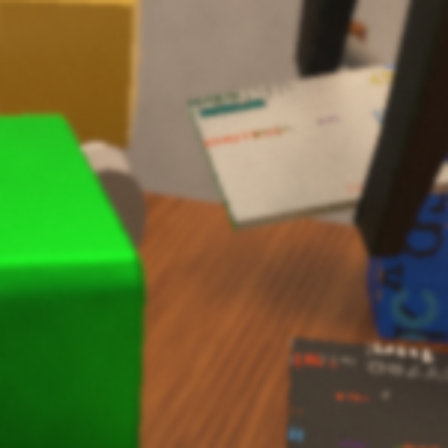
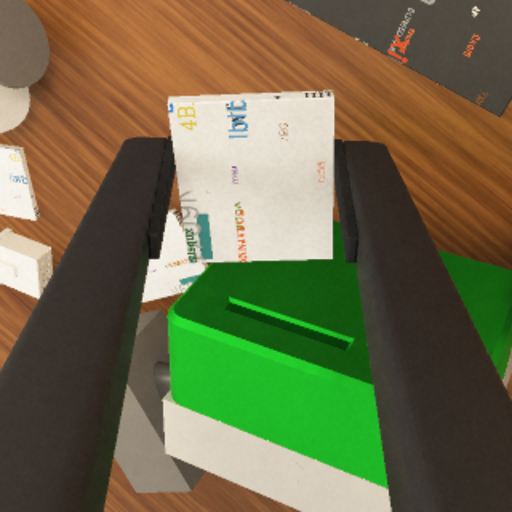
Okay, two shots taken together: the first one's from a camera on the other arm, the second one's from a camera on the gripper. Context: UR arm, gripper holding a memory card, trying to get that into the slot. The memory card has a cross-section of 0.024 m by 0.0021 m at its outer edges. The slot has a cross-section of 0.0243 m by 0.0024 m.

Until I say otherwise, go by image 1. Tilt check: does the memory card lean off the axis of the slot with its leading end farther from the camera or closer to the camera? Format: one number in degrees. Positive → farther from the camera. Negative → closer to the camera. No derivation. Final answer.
3.3

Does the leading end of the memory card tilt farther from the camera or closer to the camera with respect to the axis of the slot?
Farther

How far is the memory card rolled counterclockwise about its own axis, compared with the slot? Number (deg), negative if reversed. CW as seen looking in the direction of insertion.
25.9

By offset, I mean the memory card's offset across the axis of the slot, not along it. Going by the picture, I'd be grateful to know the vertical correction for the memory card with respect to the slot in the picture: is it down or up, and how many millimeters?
Down, 6.7 mm

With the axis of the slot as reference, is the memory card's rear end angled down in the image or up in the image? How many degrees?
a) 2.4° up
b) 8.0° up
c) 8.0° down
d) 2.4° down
b

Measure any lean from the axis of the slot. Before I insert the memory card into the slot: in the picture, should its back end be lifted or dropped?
Dropped
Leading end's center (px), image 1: (210, 163)
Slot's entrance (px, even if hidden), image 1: (89, 215)
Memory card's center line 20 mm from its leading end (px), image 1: (344, 138)
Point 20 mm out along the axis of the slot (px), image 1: (227, 210)
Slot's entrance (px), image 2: (285, 322)
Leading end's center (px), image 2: (260, 257)
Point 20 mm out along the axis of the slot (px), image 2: (289, 232)
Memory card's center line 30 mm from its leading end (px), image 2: (251, 108)
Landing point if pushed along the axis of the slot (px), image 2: (258, 338)
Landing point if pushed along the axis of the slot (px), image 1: (86, 167)

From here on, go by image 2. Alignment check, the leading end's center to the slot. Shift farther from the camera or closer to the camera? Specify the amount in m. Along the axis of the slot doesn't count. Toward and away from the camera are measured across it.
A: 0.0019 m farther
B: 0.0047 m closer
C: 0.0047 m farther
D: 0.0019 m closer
C

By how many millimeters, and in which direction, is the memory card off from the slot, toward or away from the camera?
4.7 mm toward the camera
